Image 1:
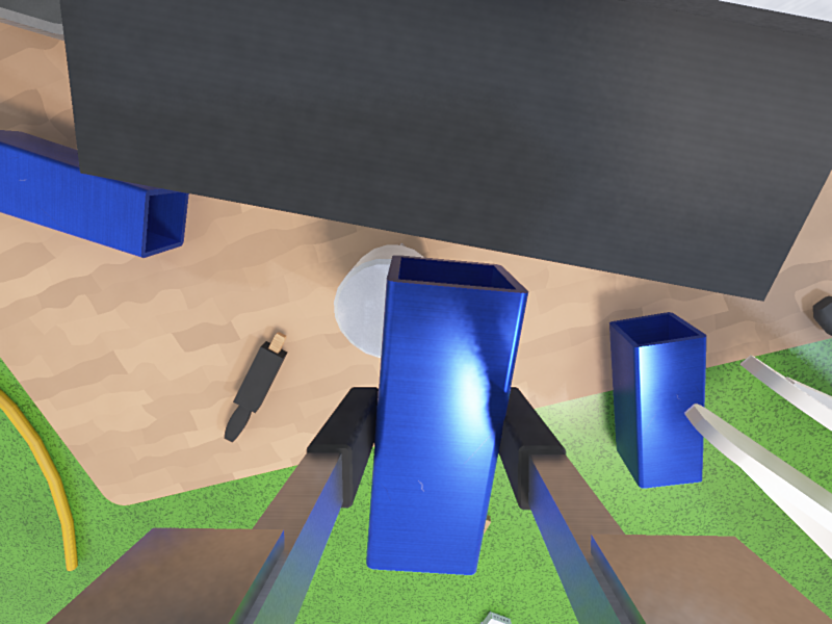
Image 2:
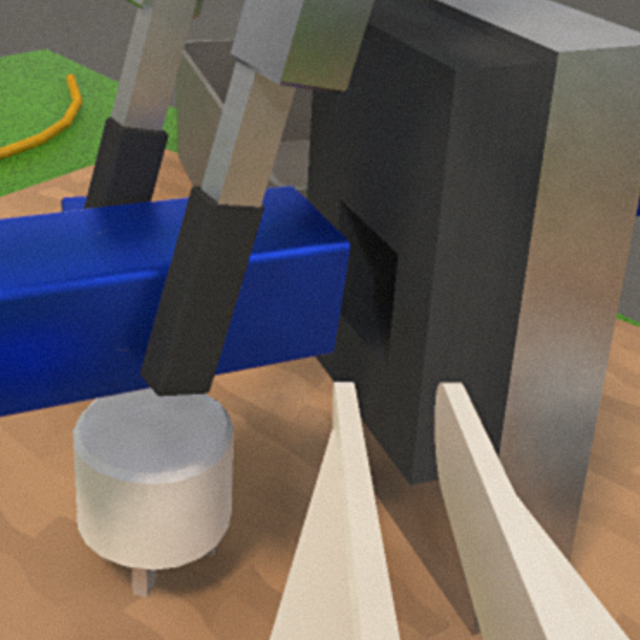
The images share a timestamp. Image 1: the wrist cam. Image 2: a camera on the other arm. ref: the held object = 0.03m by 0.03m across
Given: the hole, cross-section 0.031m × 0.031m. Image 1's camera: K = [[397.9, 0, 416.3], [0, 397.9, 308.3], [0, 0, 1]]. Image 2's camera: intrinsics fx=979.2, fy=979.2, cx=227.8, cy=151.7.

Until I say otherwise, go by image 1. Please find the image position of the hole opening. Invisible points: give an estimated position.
(446, 194)
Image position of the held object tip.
(452, 271)
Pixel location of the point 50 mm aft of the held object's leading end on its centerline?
(430, 446)
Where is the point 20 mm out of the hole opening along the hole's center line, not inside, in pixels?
(431, 271)
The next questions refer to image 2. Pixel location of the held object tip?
(310, 267)
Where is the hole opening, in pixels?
(363, 281)
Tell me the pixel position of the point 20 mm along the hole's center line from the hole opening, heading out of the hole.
(288, 293)
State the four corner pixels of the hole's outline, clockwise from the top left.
(340, 199), (398, 253), (387, 369), (333, 305)
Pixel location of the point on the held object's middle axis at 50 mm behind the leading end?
(104, 298)
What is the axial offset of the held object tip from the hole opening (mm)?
16.7 mm
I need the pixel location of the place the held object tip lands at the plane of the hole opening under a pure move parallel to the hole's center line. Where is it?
(374, 257)
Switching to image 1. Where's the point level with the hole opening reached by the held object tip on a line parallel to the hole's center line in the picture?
(467, 200)
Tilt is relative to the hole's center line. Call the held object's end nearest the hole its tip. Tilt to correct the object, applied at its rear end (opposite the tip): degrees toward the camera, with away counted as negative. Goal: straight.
-2°
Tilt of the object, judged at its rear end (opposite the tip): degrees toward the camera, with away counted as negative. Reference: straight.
2°
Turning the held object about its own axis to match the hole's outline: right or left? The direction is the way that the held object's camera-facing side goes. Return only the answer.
left
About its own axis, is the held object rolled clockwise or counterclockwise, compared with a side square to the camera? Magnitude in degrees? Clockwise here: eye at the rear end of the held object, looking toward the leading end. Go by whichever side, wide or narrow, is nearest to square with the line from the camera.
clockwise, 7°
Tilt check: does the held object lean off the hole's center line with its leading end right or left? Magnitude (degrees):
left, 5°
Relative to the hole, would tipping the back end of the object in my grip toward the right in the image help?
No
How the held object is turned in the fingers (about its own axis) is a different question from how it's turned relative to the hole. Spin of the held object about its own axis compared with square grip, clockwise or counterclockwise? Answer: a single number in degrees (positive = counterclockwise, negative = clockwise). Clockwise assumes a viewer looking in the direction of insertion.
-3
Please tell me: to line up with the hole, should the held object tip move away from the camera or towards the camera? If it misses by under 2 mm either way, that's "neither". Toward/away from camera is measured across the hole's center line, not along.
away
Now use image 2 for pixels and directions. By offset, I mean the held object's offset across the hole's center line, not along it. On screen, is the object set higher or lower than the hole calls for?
higher
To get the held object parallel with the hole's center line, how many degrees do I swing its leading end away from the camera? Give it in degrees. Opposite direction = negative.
-5
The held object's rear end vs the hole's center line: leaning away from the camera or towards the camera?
towards
